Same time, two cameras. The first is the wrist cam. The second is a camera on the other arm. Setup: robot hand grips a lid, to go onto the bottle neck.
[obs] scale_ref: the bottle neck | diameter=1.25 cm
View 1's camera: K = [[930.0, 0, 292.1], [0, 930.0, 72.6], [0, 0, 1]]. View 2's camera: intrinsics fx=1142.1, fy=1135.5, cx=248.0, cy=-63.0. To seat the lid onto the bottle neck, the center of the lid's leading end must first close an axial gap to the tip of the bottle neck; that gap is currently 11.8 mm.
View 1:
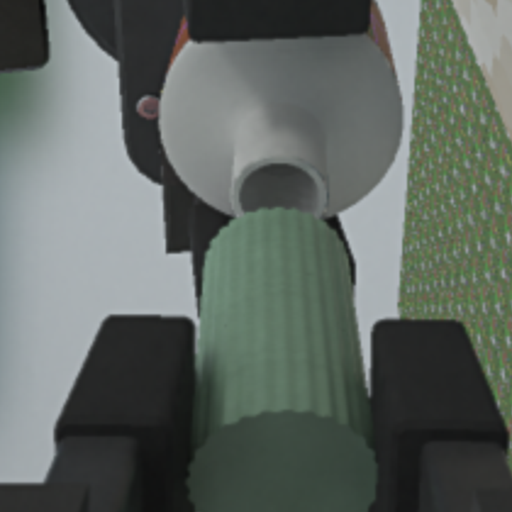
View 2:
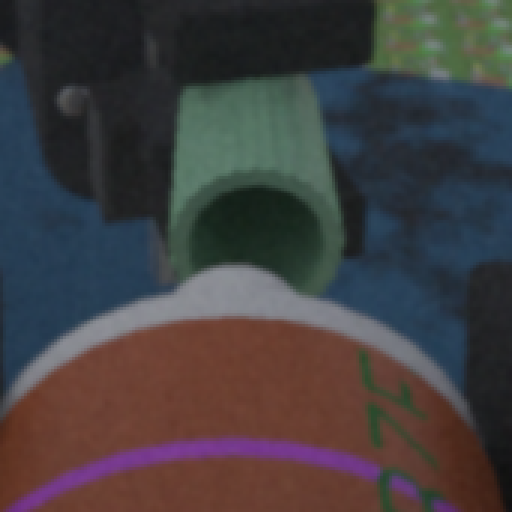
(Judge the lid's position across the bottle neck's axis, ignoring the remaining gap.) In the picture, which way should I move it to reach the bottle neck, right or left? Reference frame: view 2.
left

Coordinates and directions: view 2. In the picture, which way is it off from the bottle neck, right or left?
right

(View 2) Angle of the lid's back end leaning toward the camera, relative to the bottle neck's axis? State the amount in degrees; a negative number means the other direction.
-2

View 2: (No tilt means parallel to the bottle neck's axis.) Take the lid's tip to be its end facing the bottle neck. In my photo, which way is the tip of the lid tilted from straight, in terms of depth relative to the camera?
Toward the camera

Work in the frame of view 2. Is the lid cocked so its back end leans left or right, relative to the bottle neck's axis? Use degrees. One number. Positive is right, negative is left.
-1
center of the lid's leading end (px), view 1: (276, 268)
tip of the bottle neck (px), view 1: (279, 197)
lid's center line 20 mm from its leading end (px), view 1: (280, 392)
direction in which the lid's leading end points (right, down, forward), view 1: [-0.04, -0.41, 0.91]
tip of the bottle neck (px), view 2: (234, 326)
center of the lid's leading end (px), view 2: (256, 246)
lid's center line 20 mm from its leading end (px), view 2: (250, 150)
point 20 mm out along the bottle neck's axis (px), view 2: (235, 202)
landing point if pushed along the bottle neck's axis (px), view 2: (258, 325)
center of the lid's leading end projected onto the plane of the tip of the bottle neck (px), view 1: (278, 210)
